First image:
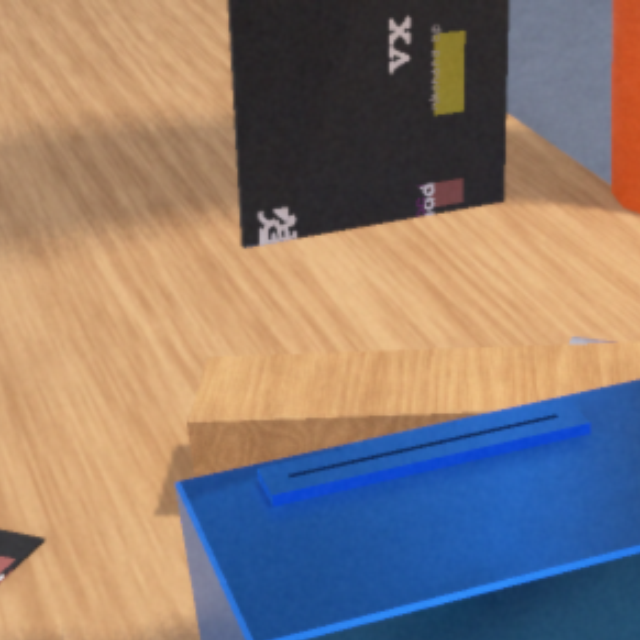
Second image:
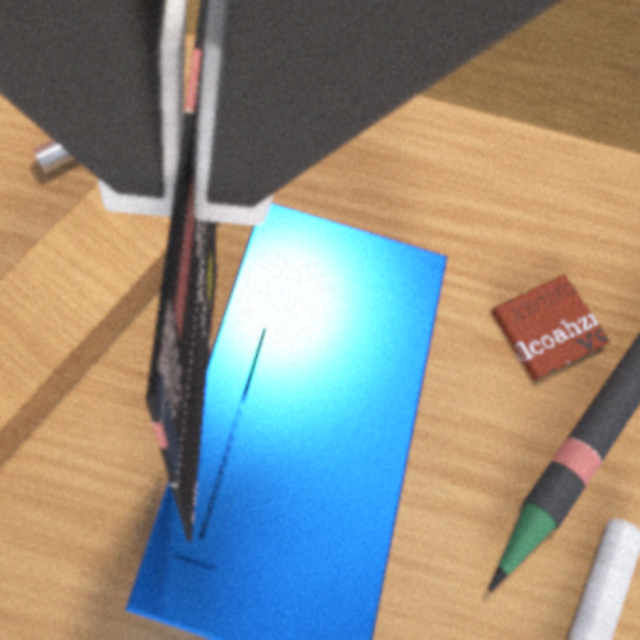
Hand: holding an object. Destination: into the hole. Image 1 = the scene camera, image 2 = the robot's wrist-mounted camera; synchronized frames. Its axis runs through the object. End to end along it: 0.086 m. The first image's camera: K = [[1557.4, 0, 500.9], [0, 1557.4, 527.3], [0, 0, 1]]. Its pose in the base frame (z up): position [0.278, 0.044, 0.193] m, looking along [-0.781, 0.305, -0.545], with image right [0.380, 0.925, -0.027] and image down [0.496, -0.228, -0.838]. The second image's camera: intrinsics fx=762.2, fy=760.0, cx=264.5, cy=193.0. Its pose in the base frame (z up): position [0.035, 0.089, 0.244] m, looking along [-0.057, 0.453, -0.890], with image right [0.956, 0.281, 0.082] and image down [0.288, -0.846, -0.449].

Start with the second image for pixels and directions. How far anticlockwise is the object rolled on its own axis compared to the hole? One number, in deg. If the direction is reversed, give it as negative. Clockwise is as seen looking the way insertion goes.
13
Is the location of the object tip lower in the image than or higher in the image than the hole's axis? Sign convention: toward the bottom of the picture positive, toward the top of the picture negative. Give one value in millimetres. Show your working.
Tip at (203, 396), hole at (235, 426)
Gap along the axis ≈ 42.4 mm
Pushed straight in, it lands at (201, 432)
Its miss has a component of 6.4 px toward the bottom of the picture
Scale that way ≈ 4.08 px/mm
Offset = 6.4 / 4.08 = 1.6 mm
Answer: 1.6
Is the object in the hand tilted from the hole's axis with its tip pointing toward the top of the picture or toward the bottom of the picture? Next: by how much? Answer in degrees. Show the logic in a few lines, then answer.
Tip at (203, 396)
50 mm back along its center line: (195, 292)
If it were straight, that would be at (207, 323)
The difference has a component of 31.5 px toward the top of the picture
At about 6.6 px/mm, that's 31.5 / 6.6 = 4.8 mm
Its back end leans asin(4.8 / 50) = 6° that way, so its tip points toward the bottom of the picture
Answer: down, 6°
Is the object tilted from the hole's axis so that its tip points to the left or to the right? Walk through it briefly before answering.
Tip at (203, 396)
50 mm back along its center line: (195, 292)
If it were straight, that would be at (207, 323)
The difference has a component of 13.5 px to the left
At about 6.91 px/mm, that's 13.5 / 6.91 = 2.0 mm
Its back end leans asin(2.0 / 50) = 2° that way, so its tip points to the right
Answer: right
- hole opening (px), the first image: (427, 445)
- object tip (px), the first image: (379, 223)
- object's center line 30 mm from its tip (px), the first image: (377, 50)
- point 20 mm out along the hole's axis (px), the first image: (421, 350)
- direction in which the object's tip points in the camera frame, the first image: [-0.02, 0.88, 0.47]
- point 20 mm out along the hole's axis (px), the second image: (239, 410)
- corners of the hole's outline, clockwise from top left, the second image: (262, 329), (266, 331), (204, 535), (199, 533)
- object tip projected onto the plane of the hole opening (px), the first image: (394, 431)
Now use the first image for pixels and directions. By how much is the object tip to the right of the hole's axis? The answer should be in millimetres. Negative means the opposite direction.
-6.0
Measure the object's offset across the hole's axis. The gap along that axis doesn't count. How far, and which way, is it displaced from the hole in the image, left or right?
6.0 mm left
